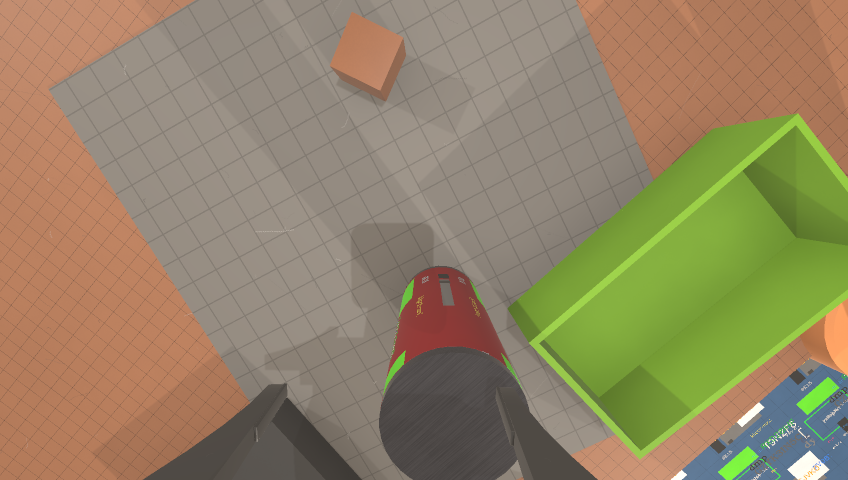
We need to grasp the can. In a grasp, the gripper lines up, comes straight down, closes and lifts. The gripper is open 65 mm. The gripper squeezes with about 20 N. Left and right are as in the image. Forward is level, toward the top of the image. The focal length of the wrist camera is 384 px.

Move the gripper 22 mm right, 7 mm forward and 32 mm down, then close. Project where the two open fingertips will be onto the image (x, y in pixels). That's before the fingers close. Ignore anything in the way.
(370, 328) and (536, 331)

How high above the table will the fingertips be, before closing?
114 mm

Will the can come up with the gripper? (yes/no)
no

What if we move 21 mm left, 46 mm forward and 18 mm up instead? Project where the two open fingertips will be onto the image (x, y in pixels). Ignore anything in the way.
(168, 255) and (429, 259)

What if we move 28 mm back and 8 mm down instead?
(300, 452) and (489, 455)

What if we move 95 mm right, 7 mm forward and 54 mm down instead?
(541, 309) and (687, 311)

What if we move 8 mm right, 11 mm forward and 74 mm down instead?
(354, 289) and (485, 291)
